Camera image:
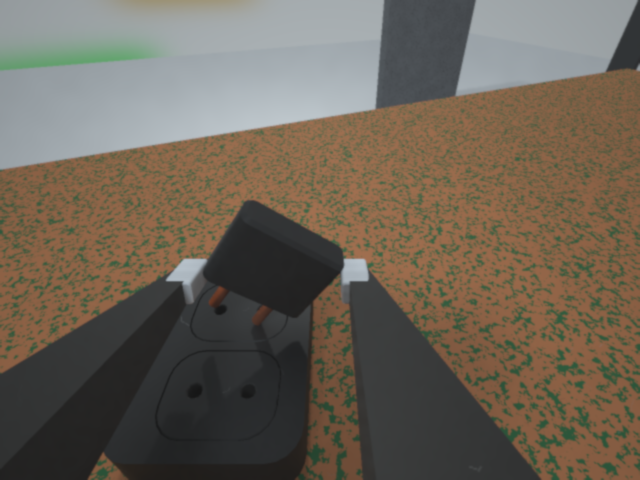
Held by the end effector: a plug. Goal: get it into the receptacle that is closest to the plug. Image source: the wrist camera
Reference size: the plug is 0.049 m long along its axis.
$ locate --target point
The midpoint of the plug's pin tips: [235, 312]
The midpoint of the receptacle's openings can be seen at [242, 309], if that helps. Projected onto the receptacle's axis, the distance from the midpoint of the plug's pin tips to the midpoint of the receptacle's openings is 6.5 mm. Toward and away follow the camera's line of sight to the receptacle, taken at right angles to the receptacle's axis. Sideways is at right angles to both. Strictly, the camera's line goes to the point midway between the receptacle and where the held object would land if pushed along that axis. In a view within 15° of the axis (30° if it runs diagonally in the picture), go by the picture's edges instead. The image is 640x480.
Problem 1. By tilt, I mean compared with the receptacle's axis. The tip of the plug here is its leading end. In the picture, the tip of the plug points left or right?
left

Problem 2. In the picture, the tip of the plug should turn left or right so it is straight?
right

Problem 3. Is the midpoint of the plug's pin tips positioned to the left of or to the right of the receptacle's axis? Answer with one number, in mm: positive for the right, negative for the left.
-3.0

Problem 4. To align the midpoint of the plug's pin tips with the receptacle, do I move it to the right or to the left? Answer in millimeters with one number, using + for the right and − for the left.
3.0

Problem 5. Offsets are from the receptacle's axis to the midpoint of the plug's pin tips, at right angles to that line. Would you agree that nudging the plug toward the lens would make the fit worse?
Yes

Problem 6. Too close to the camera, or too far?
Too close.

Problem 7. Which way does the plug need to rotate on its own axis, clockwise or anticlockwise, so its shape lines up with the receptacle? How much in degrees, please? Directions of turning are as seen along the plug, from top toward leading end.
0 degrees
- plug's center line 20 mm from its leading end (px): [258, 284]
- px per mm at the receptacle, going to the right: 2.4
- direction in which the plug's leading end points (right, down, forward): [-0.57, 0.66, 0.49]
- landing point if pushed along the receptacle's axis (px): [237, 322]
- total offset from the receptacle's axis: 7.2 mm
